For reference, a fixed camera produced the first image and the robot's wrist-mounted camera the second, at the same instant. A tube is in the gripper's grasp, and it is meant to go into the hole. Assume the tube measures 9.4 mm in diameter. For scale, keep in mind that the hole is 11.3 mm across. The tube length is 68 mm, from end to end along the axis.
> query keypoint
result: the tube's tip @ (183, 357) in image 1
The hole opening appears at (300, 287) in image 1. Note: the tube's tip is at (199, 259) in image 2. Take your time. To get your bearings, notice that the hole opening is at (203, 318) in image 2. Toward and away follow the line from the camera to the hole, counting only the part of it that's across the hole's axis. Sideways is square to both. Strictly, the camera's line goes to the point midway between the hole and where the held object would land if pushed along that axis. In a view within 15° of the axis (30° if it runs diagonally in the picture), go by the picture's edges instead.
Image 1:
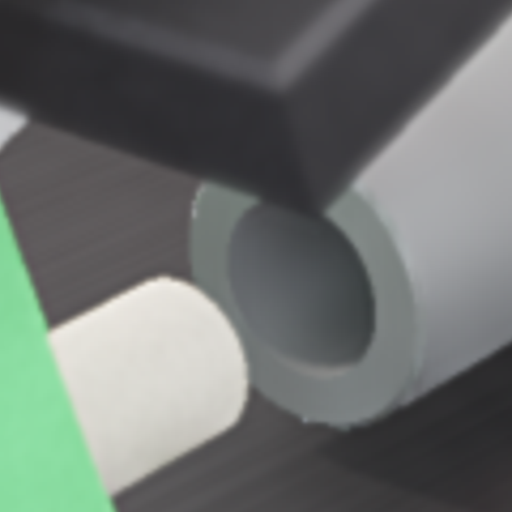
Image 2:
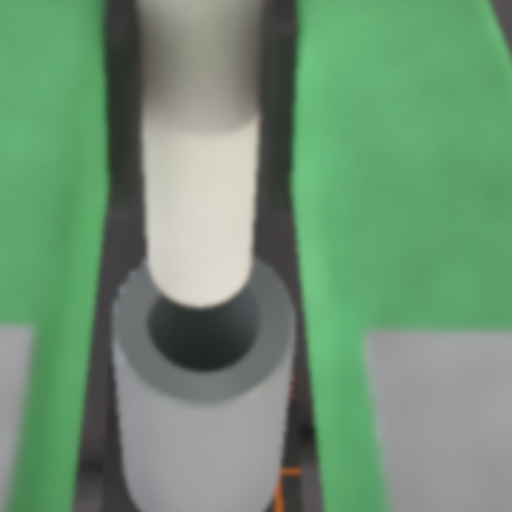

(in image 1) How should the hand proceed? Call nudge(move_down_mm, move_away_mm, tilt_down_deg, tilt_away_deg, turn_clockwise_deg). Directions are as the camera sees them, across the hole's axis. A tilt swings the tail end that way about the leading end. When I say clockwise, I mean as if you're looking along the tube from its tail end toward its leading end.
nudge(-0.3, 0.3, 0, 0, 0)

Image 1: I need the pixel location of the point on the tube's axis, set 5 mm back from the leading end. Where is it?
(124, 389)

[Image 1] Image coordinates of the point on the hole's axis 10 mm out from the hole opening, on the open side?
(189, 348)

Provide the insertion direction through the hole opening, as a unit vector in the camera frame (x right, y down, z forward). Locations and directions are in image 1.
[0.67, -0.32, 0.67]

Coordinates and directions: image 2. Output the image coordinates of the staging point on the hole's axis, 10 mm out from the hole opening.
(203, 265)

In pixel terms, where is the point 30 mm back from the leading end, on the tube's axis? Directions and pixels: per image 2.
(200, 52)

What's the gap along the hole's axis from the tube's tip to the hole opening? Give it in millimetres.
11.0 mm

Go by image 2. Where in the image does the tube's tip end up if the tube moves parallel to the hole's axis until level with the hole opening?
(199, 318)

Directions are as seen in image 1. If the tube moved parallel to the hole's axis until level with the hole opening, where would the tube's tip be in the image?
(306, 290)
